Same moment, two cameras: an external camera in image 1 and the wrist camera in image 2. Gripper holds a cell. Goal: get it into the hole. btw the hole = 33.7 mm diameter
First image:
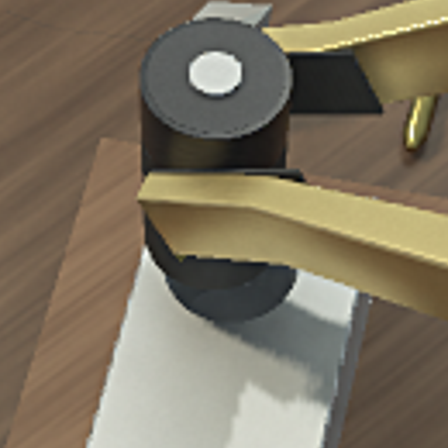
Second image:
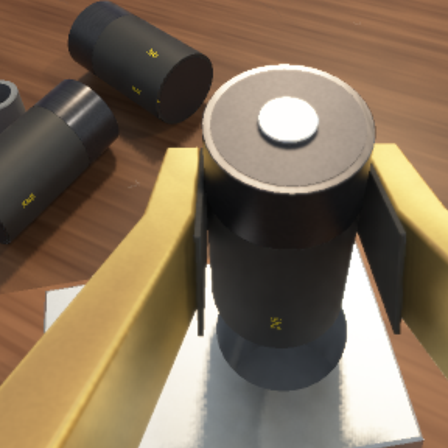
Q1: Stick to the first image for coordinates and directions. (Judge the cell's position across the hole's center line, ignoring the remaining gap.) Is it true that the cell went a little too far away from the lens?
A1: Yes

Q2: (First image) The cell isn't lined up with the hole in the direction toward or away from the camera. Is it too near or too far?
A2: Too far

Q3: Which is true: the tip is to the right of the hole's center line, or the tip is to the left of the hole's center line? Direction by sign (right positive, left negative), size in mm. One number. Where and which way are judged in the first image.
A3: -4.0

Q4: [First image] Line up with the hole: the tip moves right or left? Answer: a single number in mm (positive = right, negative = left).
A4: +4.0

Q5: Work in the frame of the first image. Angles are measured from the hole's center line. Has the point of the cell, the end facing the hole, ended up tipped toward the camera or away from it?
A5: Toward the camera

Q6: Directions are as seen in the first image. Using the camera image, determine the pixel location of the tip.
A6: (212, 233)

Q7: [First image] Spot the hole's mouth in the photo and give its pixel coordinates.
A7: (231, 262)

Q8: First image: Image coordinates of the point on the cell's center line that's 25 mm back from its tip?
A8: (213, 173)

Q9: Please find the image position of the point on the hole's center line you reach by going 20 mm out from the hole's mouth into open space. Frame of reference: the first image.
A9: (228, 221)

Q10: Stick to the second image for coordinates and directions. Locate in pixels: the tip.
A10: (277, 285)

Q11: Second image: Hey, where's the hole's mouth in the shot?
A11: (281, 325)

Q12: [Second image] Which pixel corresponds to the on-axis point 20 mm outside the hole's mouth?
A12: (278, 284)

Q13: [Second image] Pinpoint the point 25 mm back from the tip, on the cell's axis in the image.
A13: (280, 229)

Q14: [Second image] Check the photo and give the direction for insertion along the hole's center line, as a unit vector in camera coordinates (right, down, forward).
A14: [0.11, 0.73, 0.67]

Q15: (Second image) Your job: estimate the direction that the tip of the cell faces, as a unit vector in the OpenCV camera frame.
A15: [0.04, 0.71, 0.70]

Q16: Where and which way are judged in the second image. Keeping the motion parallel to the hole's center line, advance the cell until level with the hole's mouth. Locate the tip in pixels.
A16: (279, 310)

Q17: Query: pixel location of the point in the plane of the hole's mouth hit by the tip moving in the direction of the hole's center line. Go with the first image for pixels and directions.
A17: (214, 258)

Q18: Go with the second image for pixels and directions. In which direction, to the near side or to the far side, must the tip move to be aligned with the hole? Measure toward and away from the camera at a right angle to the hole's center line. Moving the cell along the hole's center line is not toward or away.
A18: Near side

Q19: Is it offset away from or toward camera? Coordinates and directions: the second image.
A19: Away
